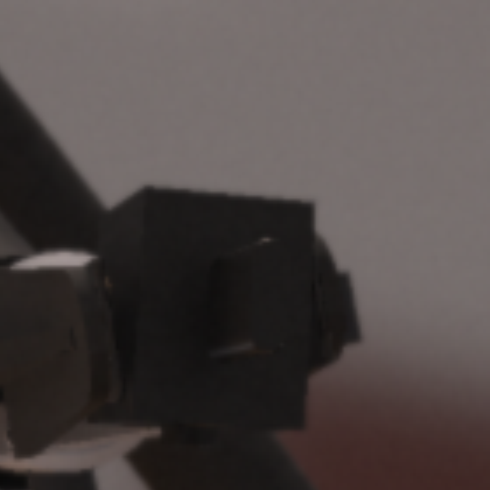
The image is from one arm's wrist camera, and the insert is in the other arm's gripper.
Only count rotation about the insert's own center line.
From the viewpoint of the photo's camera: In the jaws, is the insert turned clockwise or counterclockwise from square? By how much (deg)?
Clockwise, 13°
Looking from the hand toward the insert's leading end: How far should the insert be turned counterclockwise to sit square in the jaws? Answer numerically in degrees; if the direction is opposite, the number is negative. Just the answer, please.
-13
